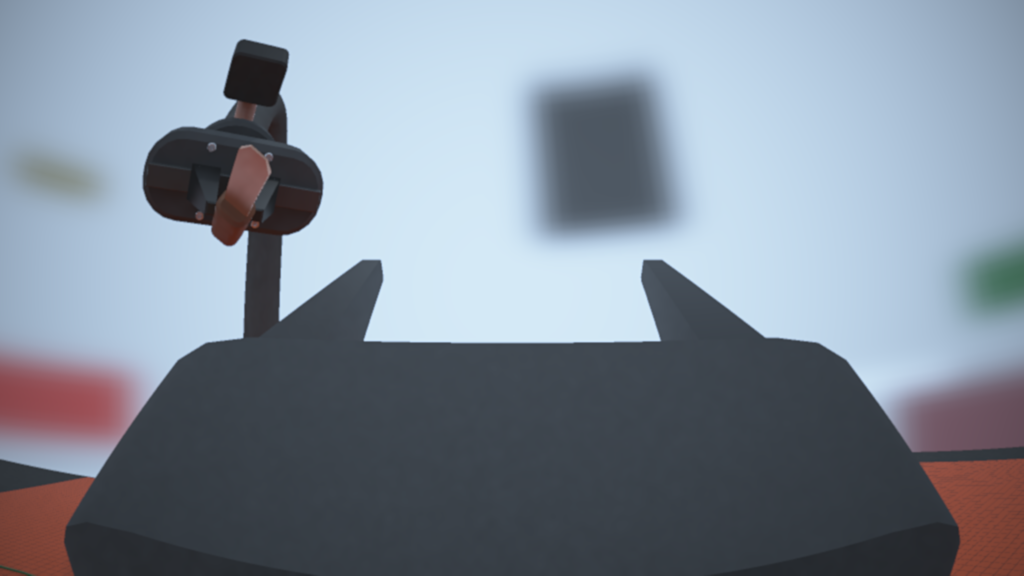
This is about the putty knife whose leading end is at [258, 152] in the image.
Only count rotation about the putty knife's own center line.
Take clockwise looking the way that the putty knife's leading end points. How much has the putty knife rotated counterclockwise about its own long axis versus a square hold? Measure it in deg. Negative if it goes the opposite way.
31

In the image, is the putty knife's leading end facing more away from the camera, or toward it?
Toward

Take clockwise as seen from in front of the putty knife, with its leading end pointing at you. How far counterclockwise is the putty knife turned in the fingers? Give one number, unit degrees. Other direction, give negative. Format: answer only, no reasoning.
-31

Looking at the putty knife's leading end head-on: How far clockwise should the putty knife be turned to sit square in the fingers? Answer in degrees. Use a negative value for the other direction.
-31

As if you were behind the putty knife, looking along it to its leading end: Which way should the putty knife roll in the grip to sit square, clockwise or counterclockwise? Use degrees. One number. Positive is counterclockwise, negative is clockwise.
-31
